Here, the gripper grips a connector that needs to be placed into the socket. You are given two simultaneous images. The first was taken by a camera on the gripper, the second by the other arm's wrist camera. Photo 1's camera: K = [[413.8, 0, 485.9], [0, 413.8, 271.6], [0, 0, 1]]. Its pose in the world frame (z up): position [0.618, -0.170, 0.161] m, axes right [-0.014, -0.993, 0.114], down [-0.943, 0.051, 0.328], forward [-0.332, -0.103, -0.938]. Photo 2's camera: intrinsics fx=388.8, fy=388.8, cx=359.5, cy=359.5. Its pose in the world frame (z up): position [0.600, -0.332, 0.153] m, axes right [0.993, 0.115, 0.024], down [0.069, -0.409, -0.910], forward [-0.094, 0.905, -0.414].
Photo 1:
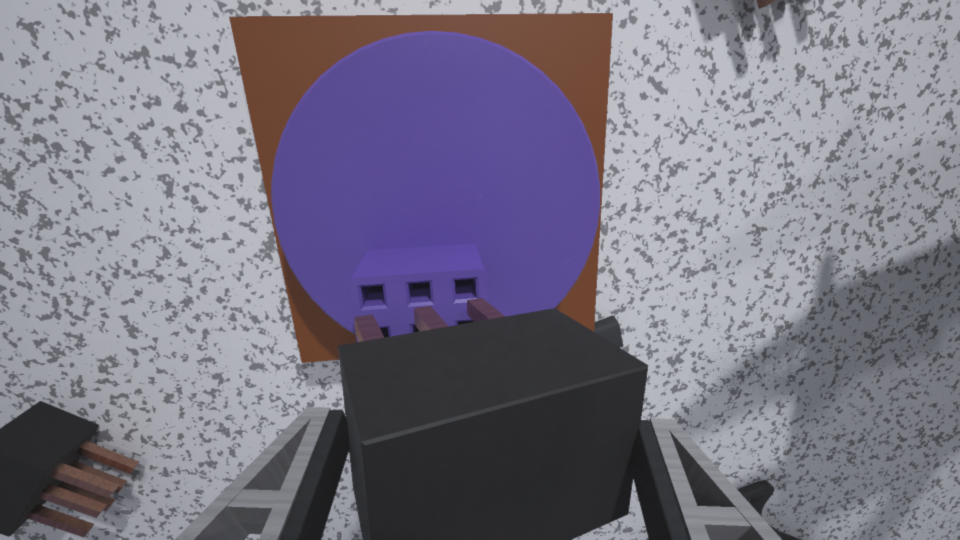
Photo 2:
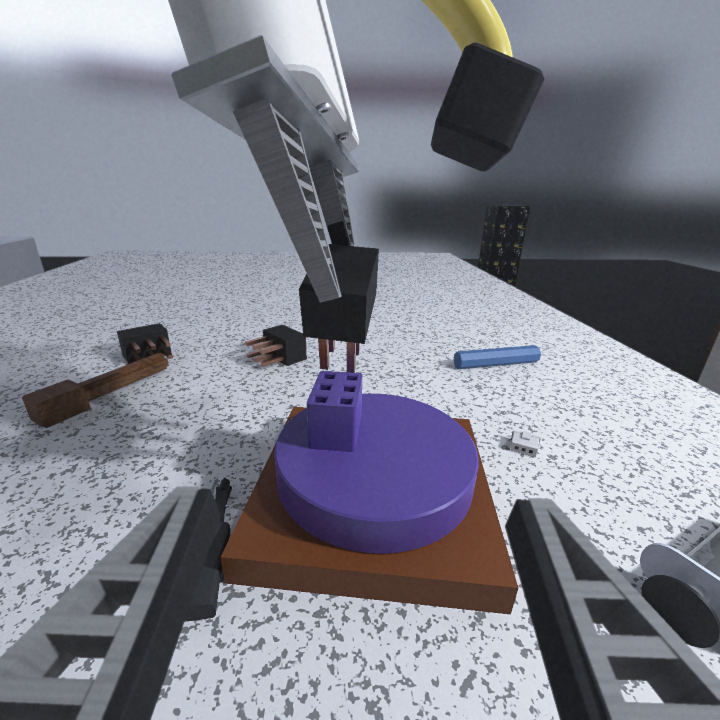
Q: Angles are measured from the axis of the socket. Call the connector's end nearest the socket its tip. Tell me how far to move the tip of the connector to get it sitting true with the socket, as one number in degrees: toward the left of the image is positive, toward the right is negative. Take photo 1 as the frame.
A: -18°
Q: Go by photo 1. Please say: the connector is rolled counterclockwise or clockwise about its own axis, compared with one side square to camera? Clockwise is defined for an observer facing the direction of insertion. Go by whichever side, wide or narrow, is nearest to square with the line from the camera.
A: Clockwise
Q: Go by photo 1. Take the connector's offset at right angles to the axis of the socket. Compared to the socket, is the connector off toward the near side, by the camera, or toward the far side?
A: Toward the near side, 3 mm.
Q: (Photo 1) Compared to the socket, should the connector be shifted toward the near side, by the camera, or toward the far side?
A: Toward the far side, 3 mm.
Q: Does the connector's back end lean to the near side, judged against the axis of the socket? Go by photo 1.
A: Yes
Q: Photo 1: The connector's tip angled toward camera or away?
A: away
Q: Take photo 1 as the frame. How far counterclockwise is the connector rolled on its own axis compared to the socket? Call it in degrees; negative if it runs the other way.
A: -3
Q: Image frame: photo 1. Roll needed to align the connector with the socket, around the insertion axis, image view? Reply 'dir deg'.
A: ccw 3
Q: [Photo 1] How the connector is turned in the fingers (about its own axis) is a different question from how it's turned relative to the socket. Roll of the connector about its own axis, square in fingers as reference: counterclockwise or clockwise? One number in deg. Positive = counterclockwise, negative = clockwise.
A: 1
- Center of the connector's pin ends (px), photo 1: (423, 340)
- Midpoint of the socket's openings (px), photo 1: (421, 314)
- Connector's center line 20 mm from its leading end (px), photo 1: (455, 387)
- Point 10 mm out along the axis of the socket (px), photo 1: (420, 332)
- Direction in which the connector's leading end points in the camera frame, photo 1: [-0.41, -0.26, 0.87]
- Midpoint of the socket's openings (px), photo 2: (336, 387)
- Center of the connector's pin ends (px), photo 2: (342, 351)
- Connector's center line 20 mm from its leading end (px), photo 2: (342, 316)
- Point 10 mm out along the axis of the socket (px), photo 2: (336, 369)
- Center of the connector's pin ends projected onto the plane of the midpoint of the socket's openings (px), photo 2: (342, 389)
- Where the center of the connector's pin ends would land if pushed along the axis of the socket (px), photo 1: (425, 303)
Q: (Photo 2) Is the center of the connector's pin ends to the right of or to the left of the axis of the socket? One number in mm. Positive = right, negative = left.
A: 3
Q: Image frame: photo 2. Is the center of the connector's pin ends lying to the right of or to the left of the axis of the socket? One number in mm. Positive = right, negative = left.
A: 3
